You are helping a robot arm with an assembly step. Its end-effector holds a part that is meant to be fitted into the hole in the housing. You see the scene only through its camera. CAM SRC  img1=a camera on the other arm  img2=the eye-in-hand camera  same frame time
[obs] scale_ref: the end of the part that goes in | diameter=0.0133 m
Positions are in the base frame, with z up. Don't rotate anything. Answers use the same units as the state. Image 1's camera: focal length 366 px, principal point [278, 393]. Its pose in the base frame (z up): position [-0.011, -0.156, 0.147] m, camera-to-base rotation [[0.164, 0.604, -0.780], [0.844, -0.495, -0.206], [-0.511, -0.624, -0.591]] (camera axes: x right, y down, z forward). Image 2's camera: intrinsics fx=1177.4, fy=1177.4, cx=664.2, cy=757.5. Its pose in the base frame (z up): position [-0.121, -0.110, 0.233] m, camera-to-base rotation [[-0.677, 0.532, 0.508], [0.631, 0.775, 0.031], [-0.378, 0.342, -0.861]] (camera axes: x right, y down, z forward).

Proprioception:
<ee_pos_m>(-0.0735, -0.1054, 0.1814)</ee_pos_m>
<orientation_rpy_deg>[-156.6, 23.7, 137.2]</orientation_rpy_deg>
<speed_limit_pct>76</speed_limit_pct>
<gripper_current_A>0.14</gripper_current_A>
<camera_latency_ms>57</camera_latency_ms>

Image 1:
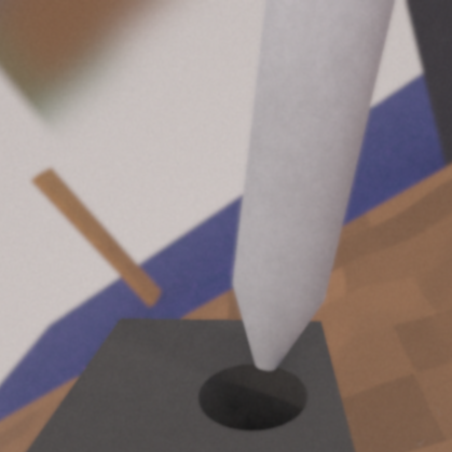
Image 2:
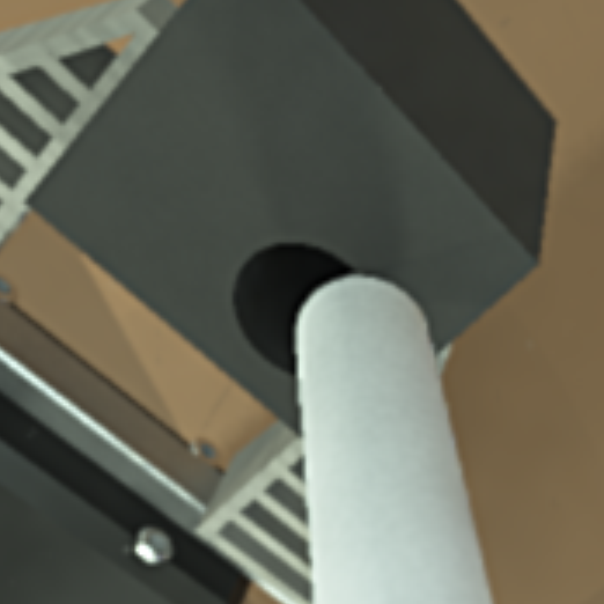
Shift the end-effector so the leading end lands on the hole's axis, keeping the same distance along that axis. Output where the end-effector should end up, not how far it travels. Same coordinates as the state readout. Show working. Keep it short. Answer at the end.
Now at (-0.0735, -0.1054, 0.1814)
Move by (0.0063, -0.0022, 0.0014)
x: -0.0735 + 0.0063 = -0.0672
y: -0.1054 - 0.0022 = -0.1076
z: 0.1814 + 0.0014 = 0.1828
Answer: (-0.0672, -0.1076, 0.1828)
